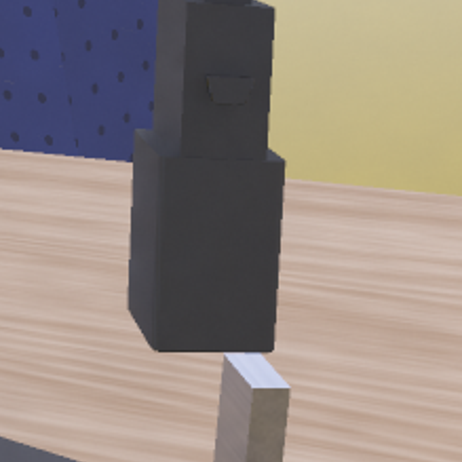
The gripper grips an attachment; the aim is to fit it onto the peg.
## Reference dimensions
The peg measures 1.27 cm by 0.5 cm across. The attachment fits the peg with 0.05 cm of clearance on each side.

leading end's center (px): (198, 330)
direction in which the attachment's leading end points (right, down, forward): [-0.08, 0.96, 0.27]
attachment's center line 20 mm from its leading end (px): (206, 168)
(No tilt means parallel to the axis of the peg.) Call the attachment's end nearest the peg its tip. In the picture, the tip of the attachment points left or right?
right
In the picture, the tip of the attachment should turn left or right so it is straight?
left
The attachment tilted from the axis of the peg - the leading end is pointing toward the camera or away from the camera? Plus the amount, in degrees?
toward, 5.2°
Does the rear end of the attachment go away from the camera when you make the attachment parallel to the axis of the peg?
no
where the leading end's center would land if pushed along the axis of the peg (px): (192, 390)
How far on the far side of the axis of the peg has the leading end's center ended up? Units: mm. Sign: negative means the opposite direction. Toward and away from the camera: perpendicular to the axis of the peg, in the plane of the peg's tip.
-9.7
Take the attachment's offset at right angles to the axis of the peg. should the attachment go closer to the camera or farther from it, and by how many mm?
farther from the camera, 9.7 mm
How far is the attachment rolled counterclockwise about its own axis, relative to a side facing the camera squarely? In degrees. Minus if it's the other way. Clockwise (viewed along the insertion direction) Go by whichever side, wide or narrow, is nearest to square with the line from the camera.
10.2
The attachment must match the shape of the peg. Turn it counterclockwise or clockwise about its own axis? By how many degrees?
counterclockwise, 6.8°
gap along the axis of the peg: 7.9 mm
